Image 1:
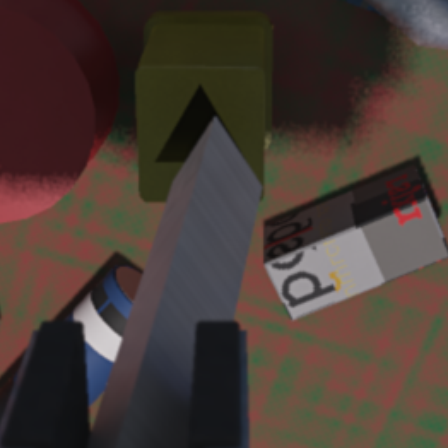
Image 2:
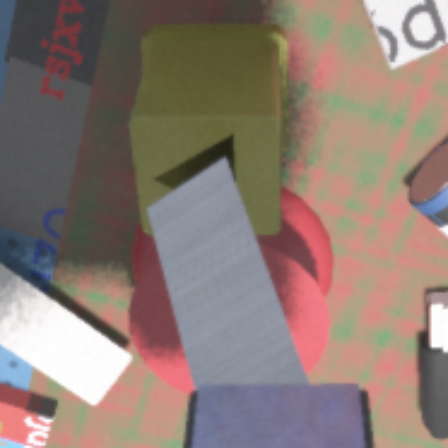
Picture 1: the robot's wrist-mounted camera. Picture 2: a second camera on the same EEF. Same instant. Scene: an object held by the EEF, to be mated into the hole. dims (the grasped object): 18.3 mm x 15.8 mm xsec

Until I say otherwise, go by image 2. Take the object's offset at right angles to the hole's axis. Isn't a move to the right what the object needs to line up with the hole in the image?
Yes
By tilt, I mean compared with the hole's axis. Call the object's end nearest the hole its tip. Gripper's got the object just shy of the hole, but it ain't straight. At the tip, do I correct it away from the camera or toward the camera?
Away
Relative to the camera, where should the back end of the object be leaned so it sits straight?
Toward the camera
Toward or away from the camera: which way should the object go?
Away from the camera
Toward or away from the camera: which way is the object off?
Toward the camera
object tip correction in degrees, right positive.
15
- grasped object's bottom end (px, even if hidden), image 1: (217, 159)
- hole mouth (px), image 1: (200, 136)
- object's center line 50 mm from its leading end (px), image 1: (172, 320)
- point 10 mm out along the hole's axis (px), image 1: (198, 151)
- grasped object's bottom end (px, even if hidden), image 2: (200, 198)
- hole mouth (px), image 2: (208, 179)
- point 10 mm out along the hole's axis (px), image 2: (205, 202)
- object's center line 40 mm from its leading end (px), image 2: (244, 334)
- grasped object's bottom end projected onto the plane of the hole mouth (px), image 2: (205, 160)
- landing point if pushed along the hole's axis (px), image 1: (220, 135)
